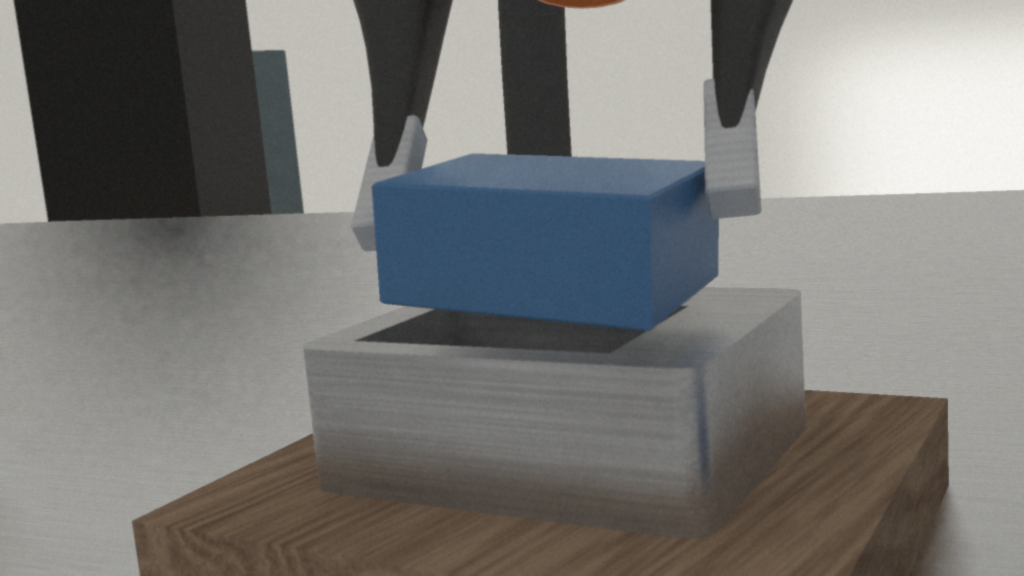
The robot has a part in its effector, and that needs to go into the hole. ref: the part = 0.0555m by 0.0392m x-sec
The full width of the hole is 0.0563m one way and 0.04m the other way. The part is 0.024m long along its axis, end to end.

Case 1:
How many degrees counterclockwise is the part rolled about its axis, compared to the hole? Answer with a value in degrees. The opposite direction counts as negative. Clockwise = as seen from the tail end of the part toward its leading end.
+2.0

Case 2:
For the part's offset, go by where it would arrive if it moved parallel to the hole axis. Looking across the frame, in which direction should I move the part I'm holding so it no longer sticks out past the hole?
To the left.

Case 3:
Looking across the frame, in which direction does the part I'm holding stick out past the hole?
To the right.

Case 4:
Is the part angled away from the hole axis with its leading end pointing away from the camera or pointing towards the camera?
Away

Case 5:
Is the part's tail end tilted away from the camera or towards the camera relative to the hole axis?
Towards

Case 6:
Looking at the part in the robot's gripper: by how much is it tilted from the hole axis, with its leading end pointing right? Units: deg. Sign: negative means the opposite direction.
-2.5

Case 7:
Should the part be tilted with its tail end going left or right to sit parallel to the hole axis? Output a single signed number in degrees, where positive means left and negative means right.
+2.5

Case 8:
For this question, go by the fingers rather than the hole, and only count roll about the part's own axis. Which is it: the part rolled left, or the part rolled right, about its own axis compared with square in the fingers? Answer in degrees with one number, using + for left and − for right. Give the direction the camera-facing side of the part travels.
+14.3

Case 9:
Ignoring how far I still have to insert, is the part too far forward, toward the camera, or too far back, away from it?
It's too far forward.

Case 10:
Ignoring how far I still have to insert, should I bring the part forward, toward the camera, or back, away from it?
I should bring it back.

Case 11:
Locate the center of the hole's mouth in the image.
x=523, y=323

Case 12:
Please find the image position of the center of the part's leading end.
x=552, y=291

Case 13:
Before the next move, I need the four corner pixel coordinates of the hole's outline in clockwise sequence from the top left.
x=353, y=341, x=457, y=300, x=689, y=305, x=610, y=353

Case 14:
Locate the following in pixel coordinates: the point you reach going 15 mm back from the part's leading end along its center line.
x=550, y=216

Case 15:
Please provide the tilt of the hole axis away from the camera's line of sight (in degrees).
77.9

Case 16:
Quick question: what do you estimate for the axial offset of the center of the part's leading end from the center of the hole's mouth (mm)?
7

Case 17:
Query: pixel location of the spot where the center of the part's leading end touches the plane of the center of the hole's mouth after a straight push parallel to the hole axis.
x=555, y=326

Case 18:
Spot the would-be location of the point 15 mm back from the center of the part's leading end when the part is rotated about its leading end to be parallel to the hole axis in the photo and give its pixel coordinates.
x=546, y=215
